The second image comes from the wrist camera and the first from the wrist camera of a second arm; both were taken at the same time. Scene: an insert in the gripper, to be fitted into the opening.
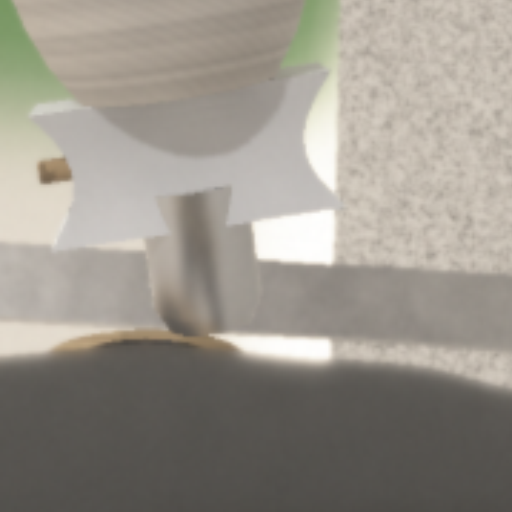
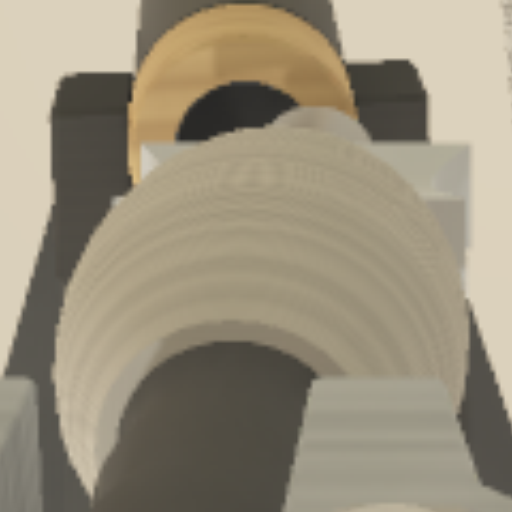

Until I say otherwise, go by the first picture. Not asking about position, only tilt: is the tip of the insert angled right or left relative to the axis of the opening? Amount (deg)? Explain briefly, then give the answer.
Tip at (211, 322)
20 mm back along its center line: (176, 80)
If it were straight, that would be at (212, 76)
The difference has a component of 36.3 px left
At about 12.67 px/mm, that's 36.3 / 12.67 = 2.9 mm
Its rear end leans asin(2.9 / 20) = 8° that way, so its tip points right
Final answer: right, 8°
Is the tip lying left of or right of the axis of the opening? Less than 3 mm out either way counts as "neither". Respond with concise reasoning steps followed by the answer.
Tip at (211, 322), opening at (145, 355)
Gap along the axis ≈ 2.7 mm
Pushed straight in, it lands at (210, 354)
Its miss has a component of 64.9 px right
Scale that way ≈ 12.05 px/mm
Offset = 64.9 / 12.05 = 5.4 mm
Final answer: right
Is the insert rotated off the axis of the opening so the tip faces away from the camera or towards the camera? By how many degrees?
away, 2°
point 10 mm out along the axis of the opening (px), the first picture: (145, 236)
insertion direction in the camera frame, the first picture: [0.00, 0.97, 0.22]
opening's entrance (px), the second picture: (244, 148)
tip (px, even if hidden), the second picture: (318, 154)
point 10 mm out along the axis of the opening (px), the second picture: (247, 191)
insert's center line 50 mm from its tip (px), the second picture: (230, 469)
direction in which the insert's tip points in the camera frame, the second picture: [0.00, -0.21, 0.98]
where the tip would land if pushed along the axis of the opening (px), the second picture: (316, 143)
